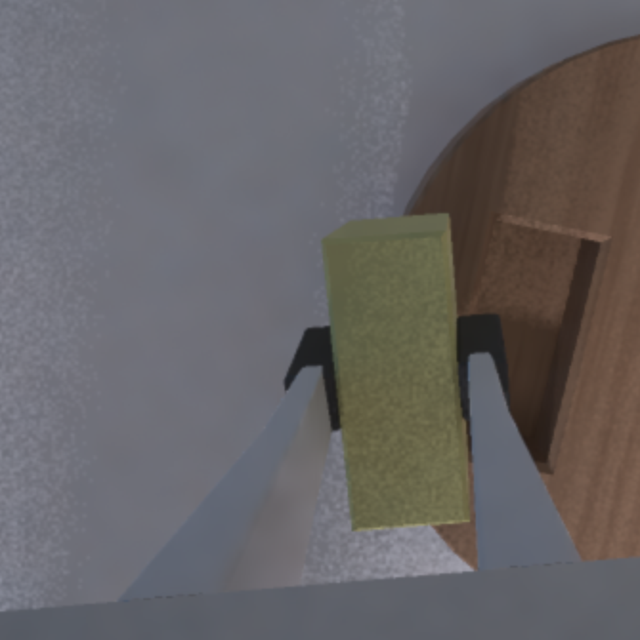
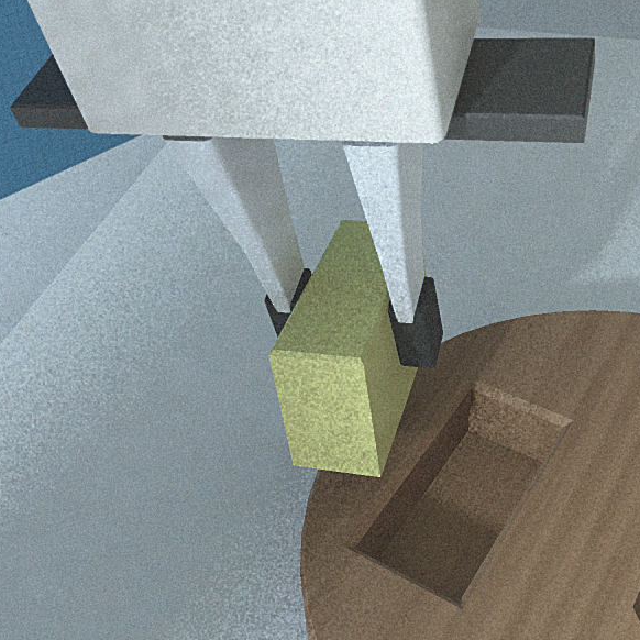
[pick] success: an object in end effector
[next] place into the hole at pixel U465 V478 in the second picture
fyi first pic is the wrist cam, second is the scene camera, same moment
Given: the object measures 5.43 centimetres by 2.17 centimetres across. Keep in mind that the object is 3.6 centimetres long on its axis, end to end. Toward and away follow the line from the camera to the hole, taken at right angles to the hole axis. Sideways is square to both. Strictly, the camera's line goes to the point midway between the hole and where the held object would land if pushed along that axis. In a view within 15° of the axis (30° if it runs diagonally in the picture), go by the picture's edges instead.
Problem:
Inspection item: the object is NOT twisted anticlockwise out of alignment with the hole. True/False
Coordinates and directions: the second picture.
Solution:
False
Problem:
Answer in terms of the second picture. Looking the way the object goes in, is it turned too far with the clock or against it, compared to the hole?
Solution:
Against it
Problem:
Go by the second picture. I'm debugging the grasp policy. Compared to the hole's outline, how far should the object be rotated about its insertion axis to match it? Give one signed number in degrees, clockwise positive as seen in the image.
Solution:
17°
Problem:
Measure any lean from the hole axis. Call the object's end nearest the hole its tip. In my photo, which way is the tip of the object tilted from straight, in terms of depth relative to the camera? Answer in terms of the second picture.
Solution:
Toward the camera
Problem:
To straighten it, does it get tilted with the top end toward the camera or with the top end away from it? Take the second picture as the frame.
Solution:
Top toward
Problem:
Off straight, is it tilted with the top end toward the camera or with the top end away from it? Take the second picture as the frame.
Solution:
Top away
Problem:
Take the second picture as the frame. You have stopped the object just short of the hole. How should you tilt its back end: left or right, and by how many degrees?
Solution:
Right, 5°
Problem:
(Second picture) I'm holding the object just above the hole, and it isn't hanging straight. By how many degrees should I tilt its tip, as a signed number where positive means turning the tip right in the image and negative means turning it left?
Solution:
-5°
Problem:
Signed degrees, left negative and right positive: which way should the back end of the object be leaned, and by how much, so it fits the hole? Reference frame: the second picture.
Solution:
+5°
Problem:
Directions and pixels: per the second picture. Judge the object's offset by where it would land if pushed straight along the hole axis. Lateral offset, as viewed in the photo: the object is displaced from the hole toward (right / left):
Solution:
Left
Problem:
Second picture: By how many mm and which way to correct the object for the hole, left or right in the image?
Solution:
24.9 mm right
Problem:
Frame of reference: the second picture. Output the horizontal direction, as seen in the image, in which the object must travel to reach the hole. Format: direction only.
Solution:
right
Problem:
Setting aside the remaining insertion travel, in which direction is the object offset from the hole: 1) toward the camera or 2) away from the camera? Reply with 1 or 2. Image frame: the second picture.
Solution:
2
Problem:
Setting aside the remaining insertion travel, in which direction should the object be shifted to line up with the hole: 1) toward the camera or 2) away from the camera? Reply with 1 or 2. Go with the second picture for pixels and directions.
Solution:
1
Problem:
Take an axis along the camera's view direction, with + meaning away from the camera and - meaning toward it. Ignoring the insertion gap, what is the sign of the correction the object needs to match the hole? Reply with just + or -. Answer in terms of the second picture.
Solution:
-
